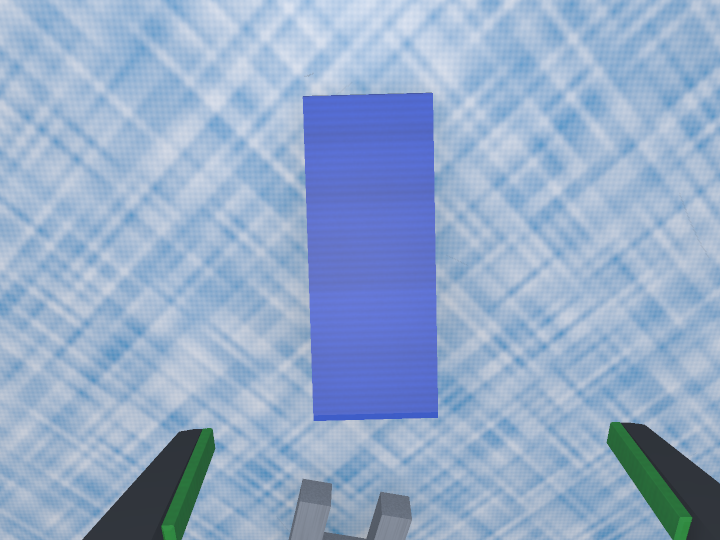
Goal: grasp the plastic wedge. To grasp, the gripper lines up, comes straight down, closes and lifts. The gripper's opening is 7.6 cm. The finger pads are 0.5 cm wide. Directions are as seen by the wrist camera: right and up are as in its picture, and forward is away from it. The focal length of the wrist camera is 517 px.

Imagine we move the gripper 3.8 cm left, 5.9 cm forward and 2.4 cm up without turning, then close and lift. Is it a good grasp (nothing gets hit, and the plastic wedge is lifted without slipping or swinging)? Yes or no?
No

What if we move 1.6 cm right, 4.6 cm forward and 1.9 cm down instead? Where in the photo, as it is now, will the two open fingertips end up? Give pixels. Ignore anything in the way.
[316, 450] and [584, 446]

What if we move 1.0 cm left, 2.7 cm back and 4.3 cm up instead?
[90, 196] and [630, 189]
